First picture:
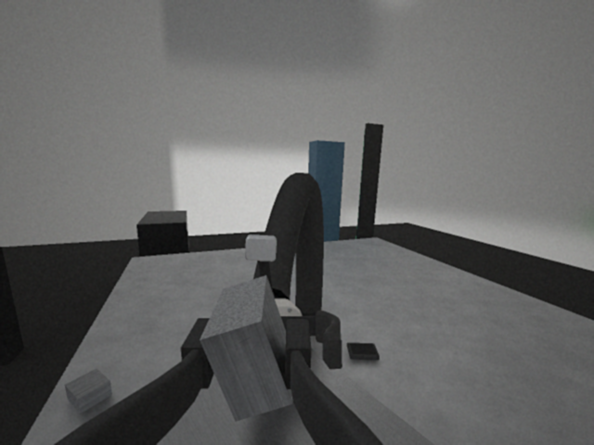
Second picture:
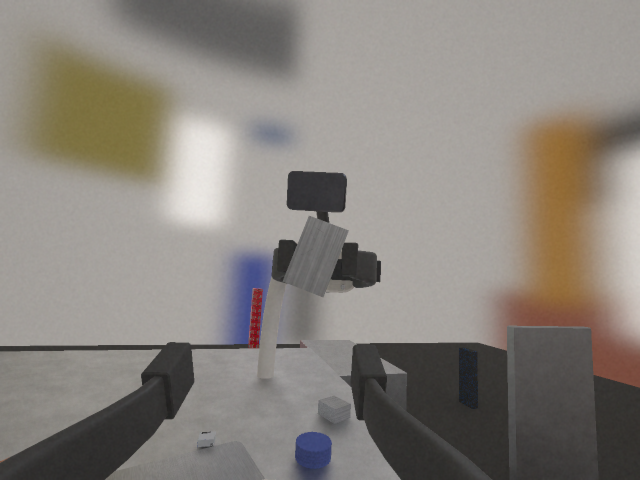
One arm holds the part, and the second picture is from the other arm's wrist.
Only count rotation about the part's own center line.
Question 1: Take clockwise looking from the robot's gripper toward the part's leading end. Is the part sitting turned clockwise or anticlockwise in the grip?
Anticlockwise
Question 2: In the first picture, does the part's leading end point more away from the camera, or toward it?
Away
